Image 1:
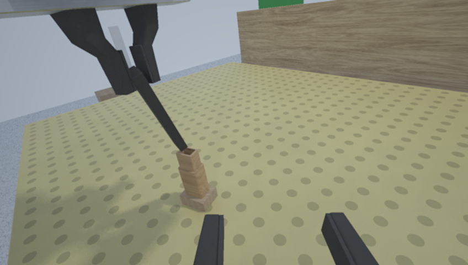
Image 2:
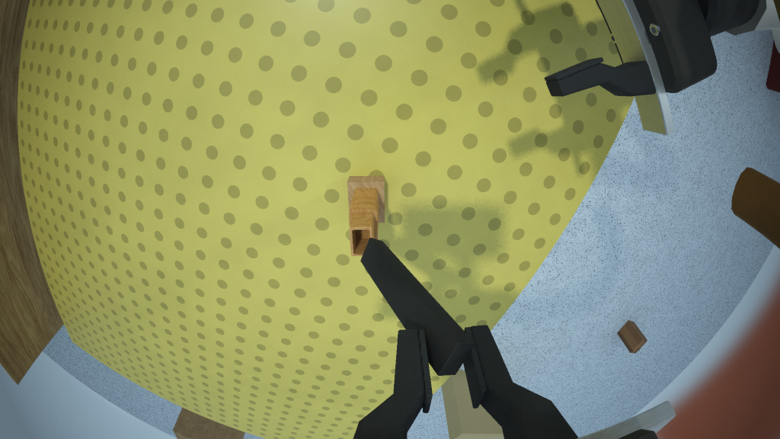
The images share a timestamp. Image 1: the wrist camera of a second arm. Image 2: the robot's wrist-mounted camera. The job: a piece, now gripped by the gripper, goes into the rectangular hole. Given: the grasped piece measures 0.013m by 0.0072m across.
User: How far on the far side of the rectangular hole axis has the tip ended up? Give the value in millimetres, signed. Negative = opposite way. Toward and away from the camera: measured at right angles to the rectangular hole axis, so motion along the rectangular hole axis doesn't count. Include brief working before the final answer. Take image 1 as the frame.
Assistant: Image 1: tip at [181, 145], rectangular hole at [186, 151]
Image 2: tip at [371, 250], rectangular hole at [361, 242]
Let g be the gap along the axis, d the offset away from image 1's camera, and s the offset to the right in image 1
s ≈ -3.3 mm
In image 1 it looks 6.0 mm out along the axis: 0.85 g + 0.53 d + 0.01 s = 6.0
In image 2 it looks 5.3 mm across the axis (right is positive): -0.56 d - 0.83 s = 5.3
Solving: g = 9.9 mm, d = -4.6 mm
Answer: -4.6
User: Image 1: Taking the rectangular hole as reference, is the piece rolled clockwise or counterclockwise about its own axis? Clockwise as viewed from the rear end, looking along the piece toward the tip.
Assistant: Clockwise
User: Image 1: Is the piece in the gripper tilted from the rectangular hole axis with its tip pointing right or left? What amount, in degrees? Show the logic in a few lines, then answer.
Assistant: Tip at [181, 145]
50 mm back along its center line: [154, 104]
If it were straight, that would be at [165, 90]
The difference has a component of 13.7 px left
At about 1.43 px/mm, that's 13.7 / 1.43 = 9.6 mm
Its rear end leans asin(9.6 / 50) = 11° that way, so its tip points right
Answer: 11° right
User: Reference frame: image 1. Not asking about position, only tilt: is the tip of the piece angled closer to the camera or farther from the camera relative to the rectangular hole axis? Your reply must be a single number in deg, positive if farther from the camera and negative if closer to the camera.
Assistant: 18
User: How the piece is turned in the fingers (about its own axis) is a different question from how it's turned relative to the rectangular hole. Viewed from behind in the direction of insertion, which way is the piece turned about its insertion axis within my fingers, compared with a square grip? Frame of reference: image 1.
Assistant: Clockwise
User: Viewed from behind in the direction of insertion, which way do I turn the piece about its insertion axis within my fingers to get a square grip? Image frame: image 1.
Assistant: Anticlockwise
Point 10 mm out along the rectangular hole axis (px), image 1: [184, 141]
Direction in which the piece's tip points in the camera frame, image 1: [0.19, 0.62, 0.77]
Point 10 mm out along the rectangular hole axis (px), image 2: [360, 252]
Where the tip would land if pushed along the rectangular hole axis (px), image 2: [372, 240]
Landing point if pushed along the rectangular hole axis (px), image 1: [183, 154]
